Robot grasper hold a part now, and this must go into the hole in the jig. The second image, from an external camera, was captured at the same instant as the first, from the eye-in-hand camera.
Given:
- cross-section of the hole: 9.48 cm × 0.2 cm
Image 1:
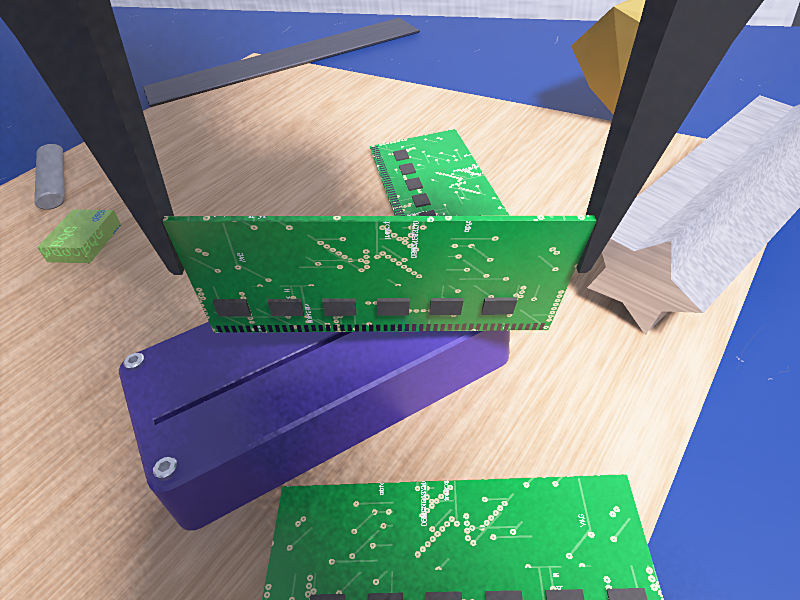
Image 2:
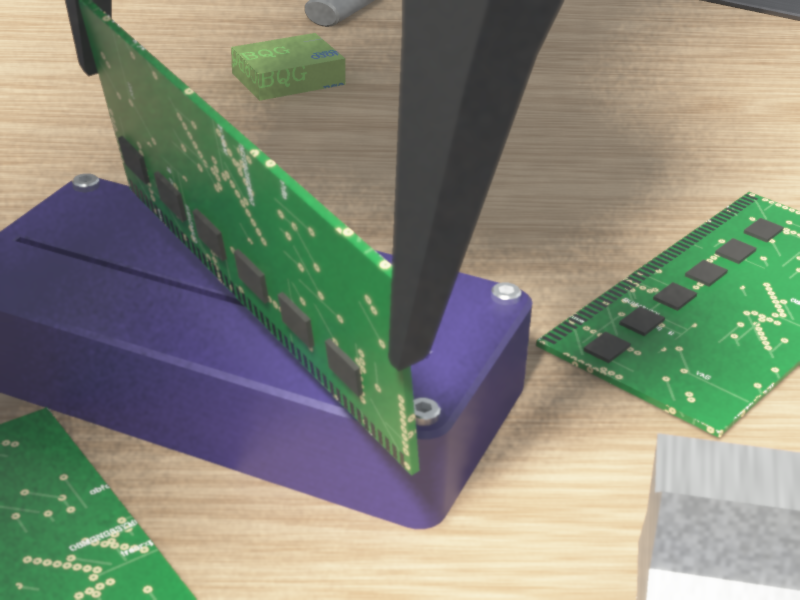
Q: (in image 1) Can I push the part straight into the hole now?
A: No. Tilt the part's upper end 4° left and 13° away from the camera, pivoting on its leading end. Roll it 29° counterclockwise, as seen from its upper end. Shift the part 21.4 mm left and 7.8 mm away from the camera. Then push it straight in.
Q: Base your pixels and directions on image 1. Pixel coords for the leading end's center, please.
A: (382, 329)
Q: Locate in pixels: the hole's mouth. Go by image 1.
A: (311, 347)
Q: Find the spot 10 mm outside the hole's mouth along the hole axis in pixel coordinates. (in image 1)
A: (303, 324)
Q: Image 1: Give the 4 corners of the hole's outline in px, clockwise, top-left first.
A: (160, 415), (437, 286), (440, 289), (162, 420)
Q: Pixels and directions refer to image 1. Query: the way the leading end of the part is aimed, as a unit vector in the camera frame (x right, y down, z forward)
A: [-0.02, 0.57, 0.82]
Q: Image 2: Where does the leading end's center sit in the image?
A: (259, 315)
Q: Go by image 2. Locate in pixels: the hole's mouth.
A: (211, 292)
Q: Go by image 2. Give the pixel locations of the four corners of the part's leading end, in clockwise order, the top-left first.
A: (135, 195), (142, 192), (410, 462), (402, 467)
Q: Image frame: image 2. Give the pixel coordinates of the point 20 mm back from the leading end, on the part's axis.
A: (243, 237)
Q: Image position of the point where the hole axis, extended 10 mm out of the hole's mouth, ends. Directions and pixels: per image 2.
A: (208, 250)
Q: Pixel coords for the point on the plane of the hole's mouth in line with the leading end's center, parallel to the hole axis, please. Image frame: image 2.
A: (260, 351)
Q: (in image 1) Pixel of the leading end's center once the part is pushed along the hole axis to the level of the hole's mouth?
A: (386, 348)
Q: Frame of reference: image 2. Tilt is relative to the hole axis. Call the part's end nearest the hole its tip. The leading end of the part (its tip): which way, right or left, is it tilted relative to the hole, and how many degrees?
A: Right, 7°
